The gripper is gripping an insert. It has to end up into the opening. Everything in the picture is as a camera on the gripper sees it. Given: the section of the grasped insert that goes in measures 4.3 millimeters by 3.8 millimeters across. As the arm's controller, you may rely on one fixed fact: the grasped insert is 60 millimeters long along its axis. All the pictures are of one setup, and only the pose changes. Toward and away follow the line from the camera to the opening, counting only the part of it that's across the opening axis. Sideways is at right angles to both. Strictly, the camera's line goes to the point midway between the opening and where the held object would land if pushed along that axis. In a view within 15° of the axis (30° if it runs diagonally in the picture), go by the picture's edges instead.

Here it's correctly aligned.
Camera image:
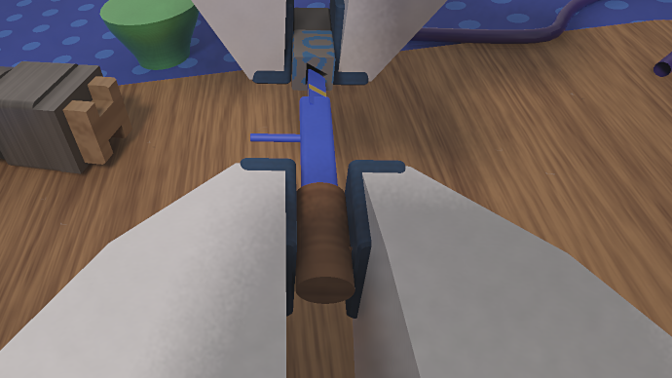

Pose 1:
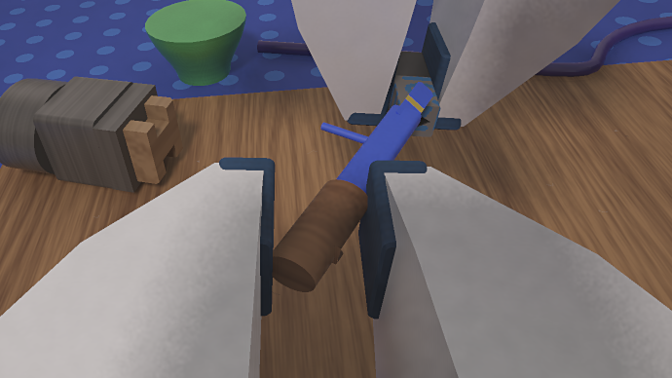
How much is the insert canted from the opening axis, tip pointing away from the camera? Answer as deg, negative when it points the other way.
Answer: 13

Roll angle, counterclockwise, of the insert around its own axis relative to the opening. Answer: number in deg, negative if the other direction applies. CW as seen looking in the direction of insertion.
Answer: 3

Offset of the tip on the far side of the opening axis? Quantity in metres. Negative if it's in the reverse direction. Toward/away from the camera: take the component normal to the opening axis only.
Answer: -0.0080
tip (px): [424, 89]
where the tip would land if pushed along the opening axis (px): [423, 87]

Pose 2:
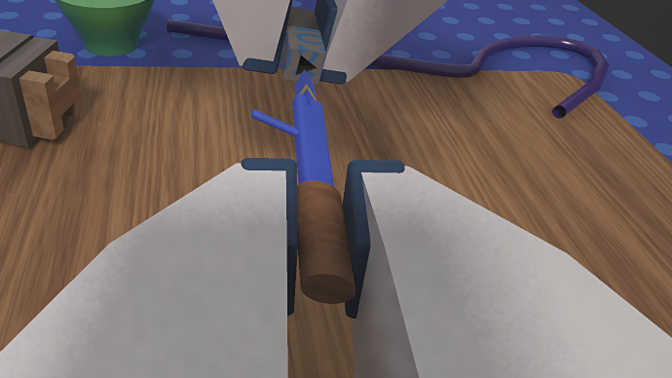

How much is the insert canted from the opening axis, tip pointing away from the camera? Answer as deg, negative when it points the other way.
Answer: -1

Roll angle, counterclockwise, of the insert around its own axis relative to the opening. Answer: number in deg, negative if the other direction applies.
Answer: -17

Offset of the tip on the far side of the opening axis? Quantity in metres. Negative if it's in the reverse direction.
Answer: -0.0044
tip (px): [304, 76]
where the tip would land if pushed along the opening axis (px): [298, 50]

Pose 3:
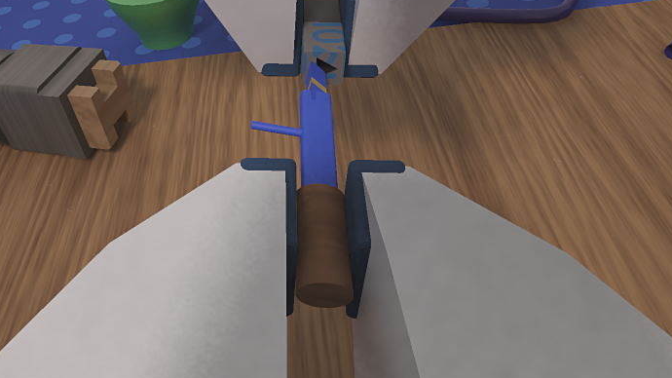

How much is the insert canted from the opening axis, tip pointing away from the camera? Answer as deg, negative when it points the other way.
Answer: 0

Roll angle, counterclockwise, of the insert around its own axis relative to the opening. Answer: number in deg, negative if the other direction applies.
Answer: -11

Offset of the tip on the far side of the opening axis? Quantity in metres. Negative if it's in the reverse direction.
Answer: -0.0008
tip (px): [313, 66]
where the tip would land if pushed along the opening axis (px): [313, 66]

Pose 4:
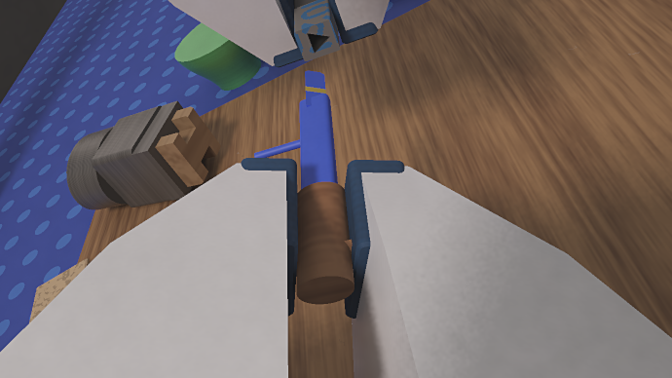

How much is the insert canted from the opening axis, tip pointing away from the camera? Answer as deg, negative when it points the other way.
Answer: 0

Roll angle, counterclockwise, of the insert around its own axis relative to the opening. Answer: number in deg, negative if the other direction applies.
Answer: -1

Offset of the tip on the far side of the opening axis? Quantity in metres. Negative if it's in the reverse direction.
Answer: -0.0002
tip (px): [313, 74]
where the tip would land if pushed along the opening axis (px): [311, 40]

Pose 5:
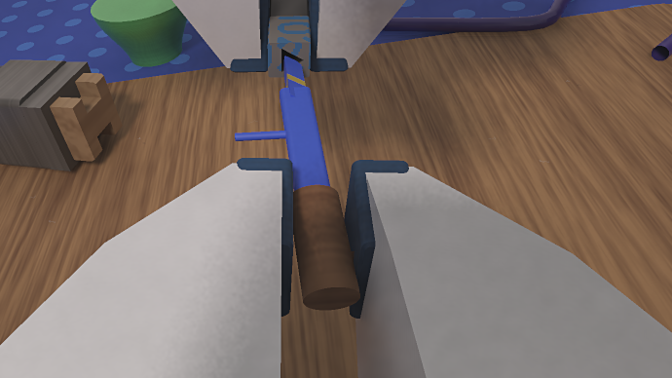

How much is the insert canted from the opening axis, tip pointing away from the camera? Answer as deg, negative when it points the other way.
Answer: -6

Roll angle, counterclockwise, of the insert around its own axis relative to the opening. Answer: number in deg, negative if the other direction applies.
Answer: -1

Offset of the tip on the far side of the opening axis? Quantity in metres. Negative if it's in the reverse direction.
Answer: 0.0000
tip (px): [289, 61]
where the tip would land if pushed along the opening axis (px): [289, 60]

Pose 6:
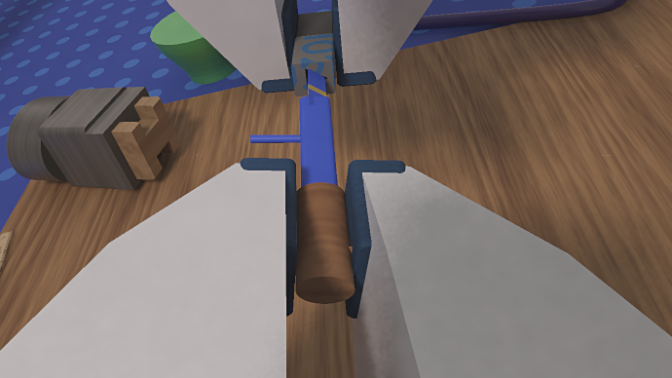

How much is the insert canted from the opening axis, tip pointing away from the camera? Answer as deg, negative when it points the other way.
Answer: 1

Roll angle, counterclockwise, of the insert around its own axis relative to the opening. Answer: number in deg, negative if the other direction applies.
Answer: -7

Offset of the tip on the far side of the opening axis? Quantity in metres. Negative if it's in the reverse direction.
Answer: -0.0013
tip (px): [313, 74]
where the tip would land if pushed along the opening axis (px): [313, 73]

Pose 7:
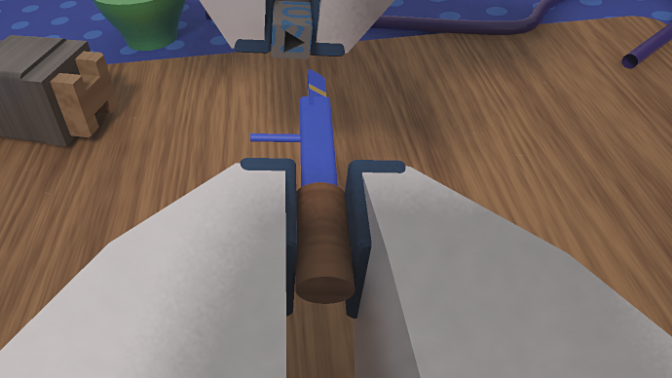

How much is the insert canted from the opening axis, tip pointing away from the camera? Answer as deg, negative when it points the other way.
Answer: 0

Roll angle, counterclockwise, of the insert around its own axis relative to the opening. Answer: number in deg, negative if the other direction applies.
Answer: 2

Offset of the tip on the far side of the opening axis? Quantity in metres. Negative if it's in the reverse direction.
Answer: 0.0022
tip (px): [313, 74]
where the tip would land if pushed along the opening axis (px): [311, 49]
